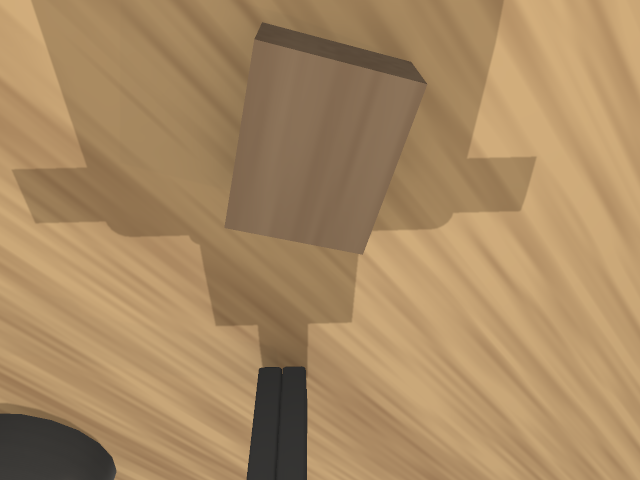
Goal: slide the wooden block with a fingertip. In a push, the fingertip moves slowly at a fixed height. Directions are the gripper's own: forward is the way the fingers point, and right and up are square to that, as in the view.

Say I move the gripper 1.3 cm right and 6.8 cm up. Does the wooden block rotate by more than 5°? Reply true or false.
true

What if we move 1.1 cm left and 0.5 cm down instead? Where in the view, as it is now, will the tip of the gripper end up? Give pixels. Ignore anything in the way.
[244, 396]

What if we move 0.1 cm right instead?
[287, 383]

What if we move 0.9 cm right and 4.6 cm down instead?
[320, 471]
